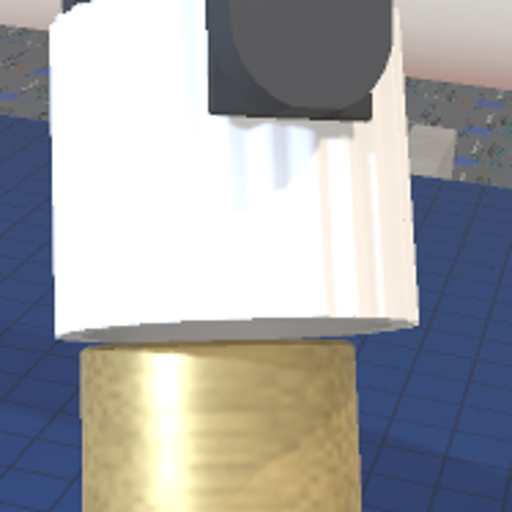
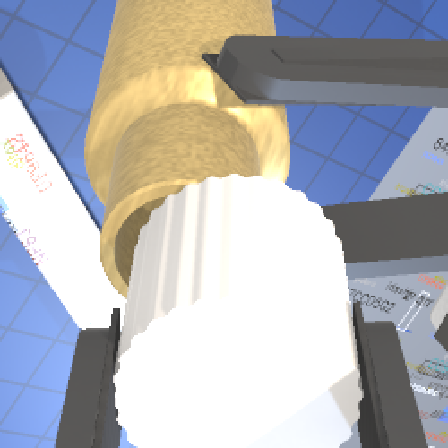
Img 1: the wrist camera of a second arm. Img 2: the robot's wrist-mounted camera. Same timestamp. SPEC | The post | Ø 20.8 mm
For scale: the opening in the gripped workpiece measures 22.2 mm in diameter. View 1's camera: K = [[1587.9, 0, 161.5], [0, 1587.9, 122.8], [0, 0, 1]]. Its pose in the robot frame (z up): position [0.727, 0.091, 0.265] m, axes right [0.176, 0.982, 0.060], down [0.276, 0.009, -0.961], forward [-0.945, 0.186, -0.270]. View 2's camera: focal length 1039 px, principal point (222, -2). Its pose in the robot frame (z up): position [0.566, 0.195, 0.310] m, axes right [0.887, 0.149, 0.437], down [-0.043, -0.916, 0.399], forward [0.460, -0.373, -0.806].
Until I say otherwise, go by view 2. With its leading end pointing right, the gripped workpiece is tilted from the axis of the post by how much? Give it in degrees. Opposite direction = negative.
1
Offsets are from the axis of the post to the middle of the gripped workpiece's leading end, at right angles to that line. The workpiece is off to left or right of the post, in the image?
Right
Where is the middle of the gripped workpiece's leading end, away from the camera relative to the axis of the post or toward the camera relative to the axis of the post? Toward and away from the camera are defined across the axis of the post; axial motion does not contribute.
away
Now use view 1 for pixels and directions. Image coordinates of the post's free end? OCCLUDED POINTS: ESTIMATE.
(217, 344)
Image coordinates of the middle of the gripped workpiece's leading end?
(236, 331)
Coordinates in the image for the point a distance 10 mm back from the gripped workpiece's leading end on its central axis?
(230, 193)
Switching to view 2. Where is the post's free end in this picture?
(182, 253)
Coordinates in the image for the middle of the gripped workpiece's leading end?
(238, 264)
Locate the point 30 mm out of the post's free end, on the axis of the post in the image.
(173, 440)
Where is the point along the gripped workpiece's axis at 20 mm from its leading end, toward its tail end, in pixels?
(237, 380)
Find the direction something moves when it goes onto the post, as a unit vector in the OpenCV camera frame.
[-0.01, -0.38, 0.93]
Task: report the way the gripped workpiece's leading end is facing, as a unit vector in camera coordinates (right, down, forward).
[0.02, -0.38, 0.93]
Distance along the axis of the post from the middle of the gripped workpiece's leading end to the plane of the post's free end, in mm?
0.7 mm
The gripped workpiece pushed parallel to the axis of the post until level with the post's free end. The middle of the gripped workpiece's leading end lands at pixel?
(238, 261)
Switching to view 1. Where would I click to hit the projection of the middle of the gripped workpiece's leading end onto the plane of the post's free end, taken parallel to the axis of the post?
(236, 341)
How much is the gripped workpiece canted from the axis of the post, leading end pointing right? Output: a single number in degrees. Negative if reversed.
1
